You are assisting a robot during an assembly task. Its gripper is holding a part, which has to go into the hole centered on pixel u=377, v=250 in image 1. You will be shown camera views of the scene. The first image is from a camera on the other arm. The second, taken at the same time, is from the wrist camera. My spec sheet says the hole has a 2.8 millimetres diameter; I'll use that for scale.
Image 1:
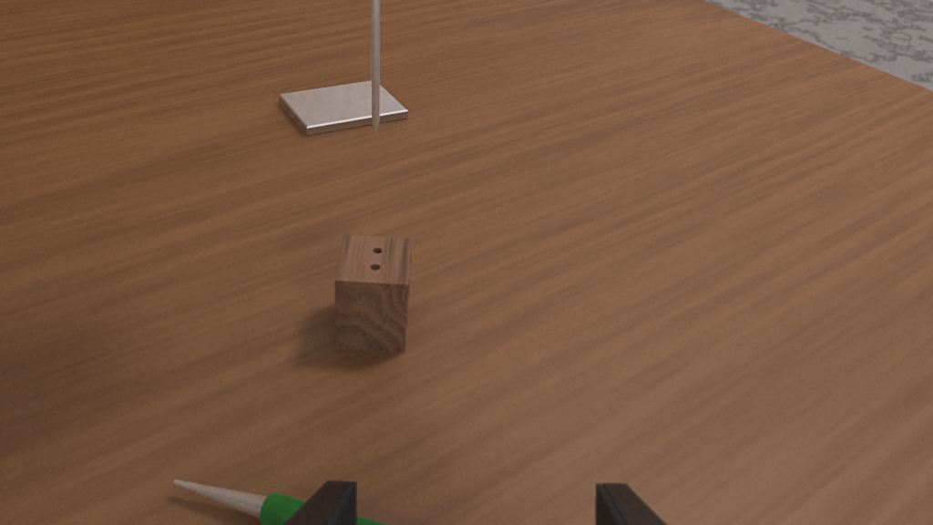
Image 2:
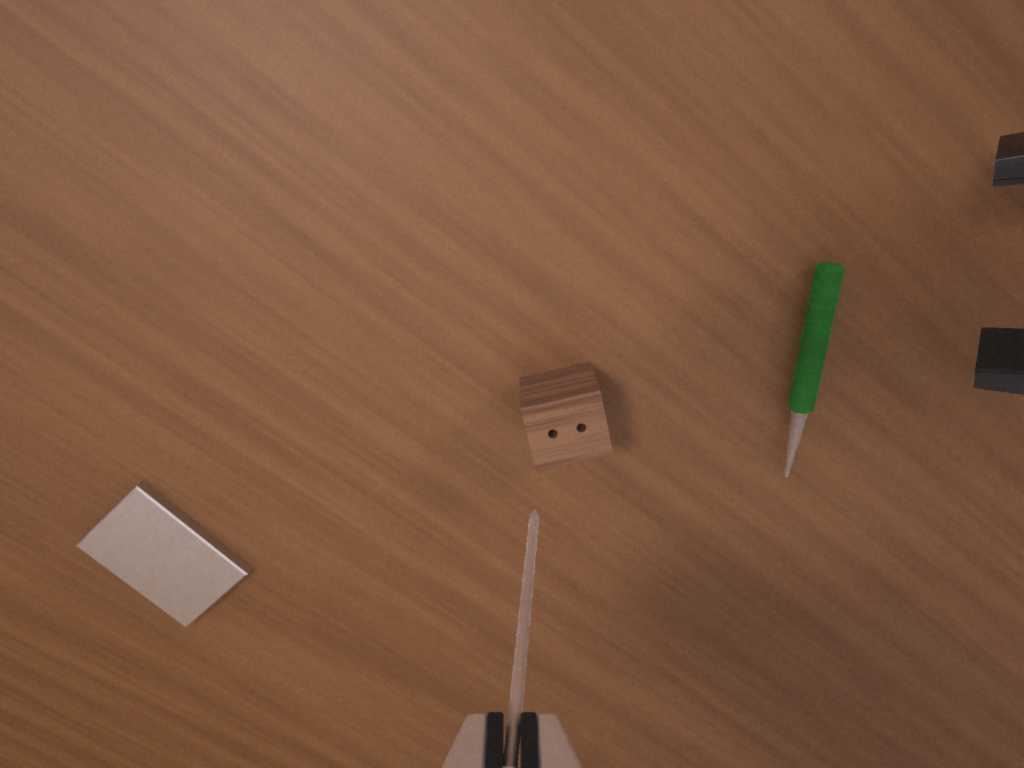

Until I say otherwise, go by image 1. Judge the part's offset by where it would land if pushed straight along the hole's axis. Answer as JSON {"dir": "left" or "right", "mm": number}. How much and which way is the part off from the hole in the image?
{"dir": "left", "mm": 1.3}
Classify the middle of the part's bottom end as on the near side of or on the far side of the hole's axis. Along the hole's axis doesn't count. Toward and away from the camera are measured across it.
far side
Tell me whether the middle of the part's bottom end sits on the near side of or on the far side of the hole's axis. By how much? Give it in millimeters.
far side, 6.8 mm
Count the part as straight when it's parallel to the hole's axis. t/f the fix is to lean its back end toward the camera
true
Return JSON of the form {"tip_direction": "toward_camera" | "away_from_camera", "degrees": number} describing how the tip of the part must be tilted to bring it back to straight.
{"tip_direction": "away_from_camera", "degrees": 5.6}
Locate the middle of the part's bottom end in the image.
[375, 132]
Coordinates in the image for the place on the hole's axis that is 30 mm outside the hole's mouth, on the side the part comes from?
[379, 160]
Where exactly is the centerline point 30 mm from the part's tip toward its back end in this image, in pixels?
[375, 22]
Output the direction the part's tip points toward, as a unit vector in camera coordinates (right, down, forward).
[-0.05, 0.86, 0.50]
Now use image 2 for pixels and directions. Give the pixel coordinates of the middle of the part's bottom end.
[535, 509]
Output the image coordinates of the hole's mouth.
[552, 434]
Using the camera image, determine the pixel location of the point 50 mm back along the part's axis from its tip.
[518, 680]
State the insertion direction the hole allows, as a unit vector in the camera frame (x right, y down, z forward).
[0.00, -0.35, 0.94]
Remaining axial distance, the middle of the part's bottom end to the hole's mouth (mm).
34.8 mm
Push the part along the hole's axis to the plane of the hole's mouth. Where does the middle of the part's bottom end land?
[531, 444]
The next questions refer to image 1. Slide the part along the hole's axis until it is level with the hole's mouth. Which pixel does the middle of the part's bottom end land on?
[373, 237]
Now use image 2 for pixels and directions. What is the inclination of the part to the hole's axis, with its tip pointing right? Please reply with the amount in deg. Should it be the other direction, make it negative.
5.2
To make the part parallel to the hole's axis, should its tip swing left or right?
left
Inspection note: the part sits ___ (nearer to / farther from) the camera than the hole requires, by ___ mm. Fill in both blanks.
Farther from, 2.6 mm
